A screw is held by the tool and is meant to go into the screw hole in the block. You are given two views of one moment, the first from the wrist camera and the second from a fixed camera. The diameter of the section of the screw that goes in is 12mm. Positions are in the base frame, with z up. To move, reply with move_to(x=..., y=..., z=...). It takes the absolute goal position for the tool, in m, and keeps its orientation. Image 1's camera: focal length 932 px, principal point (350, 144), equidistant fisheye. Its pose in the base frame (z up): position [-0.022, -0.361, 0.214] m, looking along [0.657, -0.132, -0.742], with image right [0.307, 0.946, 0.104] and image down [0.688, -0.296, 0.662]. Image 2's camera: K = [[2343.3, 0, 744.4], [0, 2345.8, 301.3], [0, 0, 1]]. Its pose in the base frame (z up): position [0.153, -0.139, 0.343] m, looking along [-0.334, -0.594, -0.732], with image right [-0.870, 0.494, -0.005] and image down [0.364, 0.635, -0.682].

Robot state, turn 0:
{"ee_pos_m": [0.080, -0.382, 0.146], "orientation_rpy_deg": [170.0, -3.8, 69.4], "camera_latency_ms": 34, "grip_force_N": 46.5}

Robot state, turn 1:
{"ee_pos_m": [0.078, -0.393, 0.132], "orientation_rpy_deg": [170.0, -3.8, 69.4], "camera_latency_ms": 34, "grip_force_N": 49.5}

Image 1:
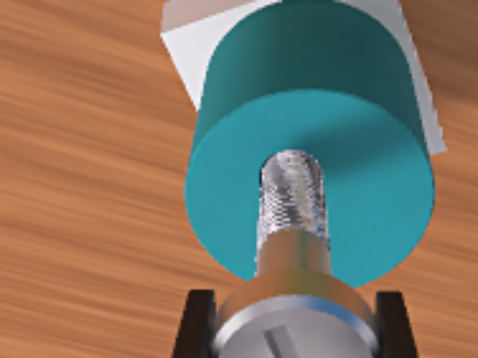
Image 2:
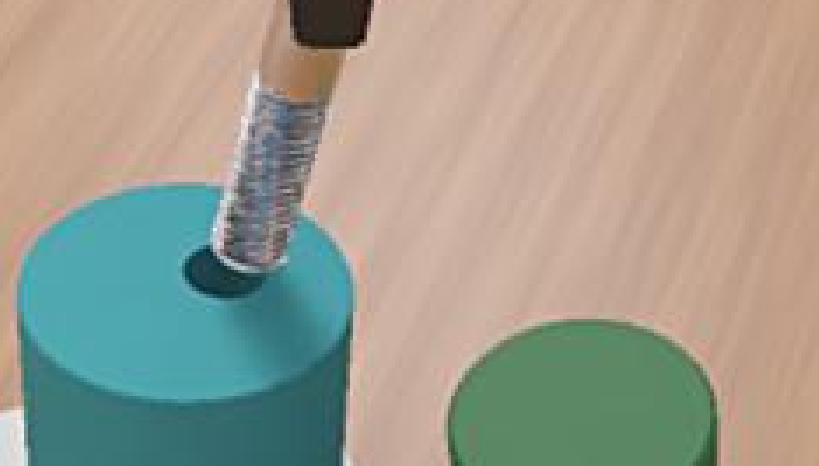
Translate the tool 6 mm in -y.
move_to(x=0.078, y=-0.399, z=0.132)
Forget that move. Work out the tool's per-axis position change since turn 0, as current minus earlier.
[-0.002, -0.011, -0.014]
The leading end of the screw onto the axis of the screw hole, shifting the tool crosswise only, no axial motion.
move_to(x=0.081, y=-0.394, z=0.133)
